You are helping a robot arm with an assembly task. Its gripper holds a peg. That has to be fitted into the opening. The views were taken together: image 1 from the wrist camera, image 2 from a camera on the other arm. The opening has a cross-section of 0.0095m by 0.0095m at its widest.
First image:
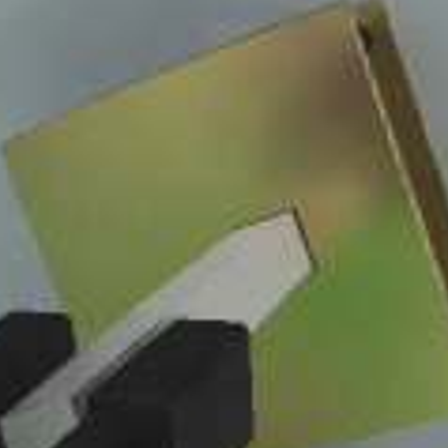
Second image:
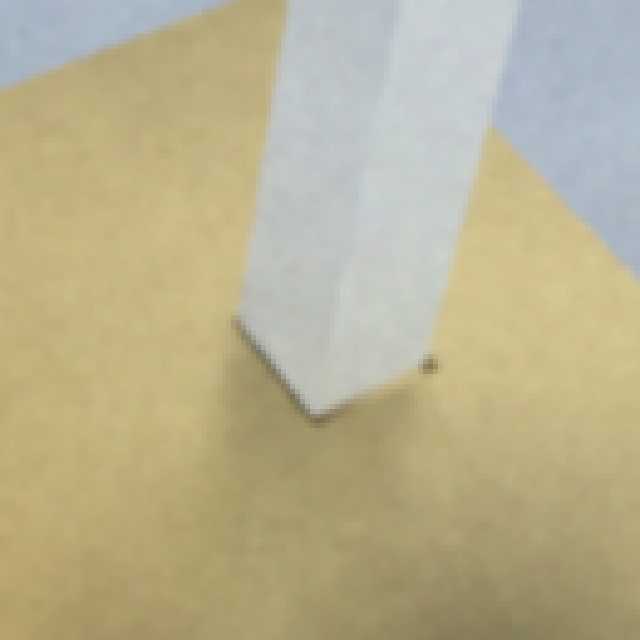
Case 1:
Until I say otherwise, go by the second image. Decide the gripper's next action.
It's lined up and straight, so slide it straight in.

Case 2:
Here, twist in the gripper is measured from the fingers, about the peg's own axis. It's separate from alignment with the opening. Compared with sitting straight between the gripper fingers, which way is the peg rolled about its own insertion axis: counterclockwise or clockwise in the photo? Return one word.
counterclockwise

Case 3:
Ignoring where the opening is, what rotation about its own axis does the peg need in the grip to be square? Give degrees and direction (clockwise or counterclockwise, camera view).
20° clockwise
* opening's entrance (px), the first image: (276, 248)
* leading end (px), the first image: (274, 248)
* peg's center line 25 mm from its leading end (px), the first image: (209, 306)
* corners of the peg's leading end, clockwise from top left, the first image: (238, 229), (291, 211), (312, 267), (259, 284)
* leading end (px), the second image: (331, 341)
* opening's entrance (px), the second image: (334, 343)
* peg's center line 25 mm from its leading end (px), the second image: (389, 60)
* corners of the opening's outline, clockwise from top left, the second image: (229, 319), (352, 264), (440, 368), (315, 428)
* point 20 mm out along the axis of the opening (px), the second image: (382, 126)
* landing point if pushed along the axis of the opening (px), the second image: (330, 342)
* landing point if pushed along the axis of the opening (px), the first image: (275, 248)
